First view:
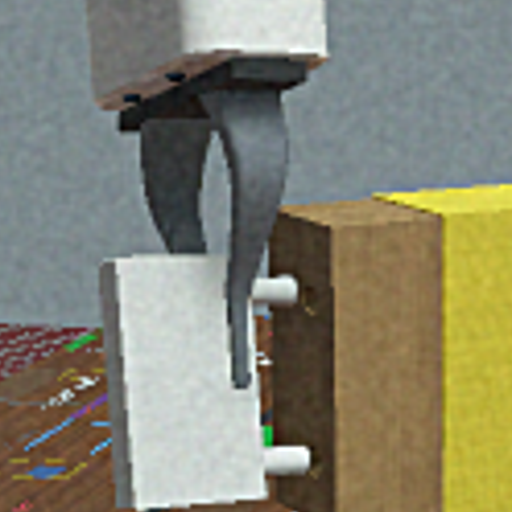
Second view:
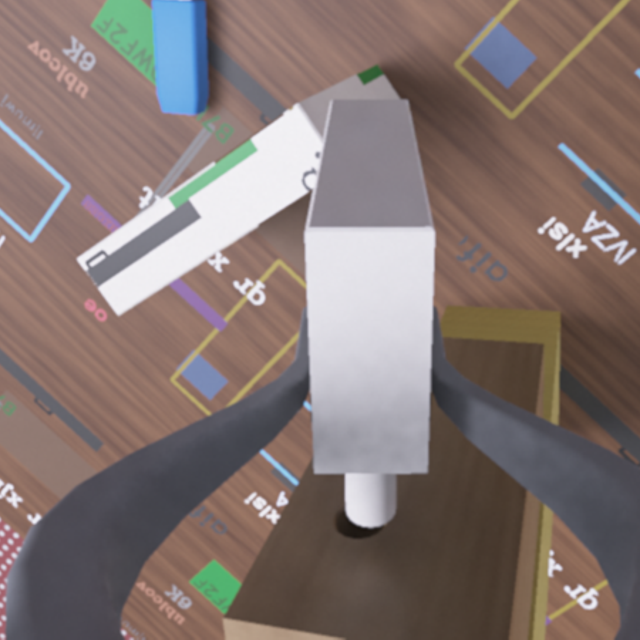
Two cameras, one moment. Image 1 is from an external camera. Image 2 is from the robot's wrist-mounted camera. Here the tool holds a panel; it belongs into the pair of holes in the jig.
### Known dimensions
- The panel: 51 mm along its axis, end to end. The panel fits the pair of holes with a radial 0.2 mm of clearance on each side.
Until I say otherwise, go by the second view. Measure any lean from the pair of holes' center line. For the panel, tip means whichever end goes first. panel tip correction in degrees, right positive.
3
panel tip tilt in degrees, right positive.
-3
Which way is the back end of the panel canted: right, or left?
It's canted right.
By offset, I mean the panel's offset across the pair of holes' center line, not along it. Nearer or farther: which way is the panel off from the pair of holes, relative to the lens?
Nearer
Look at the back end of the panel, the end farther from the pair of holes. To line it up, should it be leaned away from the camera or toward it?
Away
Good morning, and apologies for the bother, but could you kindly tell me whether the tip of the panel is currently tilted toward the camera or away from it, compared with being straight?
Away
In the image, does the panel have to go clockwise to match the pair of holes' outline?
Yes.
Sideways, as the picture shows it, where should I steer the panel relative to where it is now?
Further right
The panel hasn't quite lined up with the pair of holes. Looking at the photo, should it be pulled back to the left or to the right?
It should be pulled back to the right.
